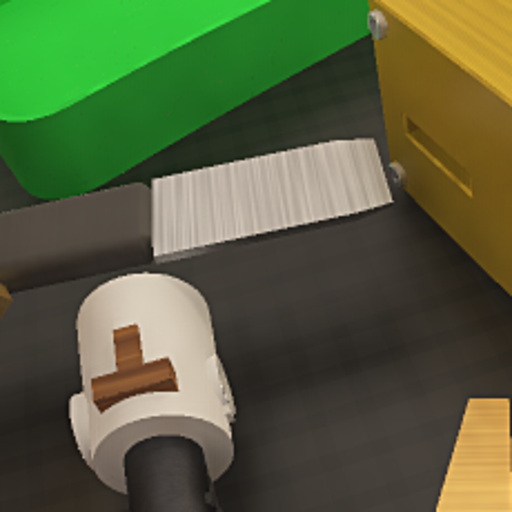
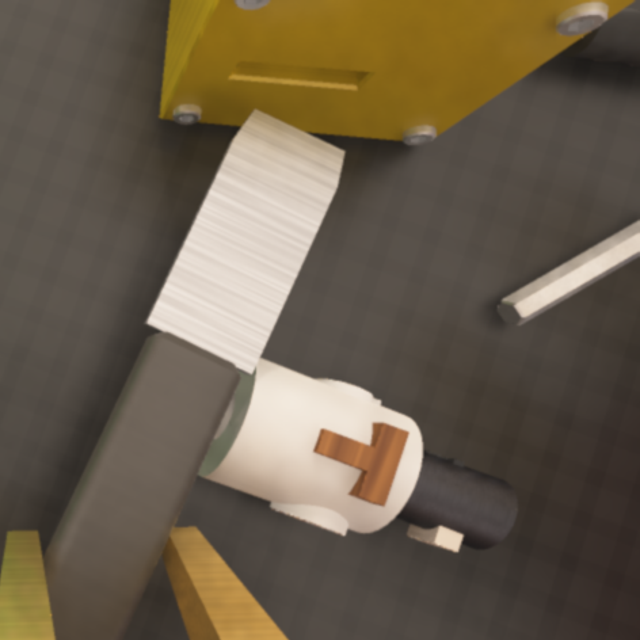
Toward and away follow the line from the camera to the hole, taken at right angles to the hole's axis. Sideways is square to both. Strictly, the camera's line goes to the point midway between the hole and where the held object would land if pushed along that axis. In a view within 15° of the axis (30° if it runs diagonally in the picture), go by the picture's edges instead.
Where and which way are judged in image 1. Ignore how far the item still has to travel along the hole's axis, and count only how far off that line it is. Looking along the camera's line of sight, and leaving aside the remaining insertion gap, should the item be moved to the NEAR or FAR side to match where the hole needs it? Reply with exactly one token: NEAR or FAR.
FAR
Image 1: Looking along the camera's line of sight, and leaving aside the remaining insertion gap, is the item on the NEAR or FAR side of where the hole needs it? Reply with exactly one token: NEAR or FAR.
NEAR
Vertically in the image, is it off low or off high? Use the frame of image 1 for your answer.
High
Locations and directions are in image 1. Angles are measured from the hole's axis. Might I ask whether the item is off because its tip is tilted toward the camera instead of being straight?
Yes
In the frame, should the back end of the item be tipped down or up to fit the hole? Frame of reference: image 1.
down
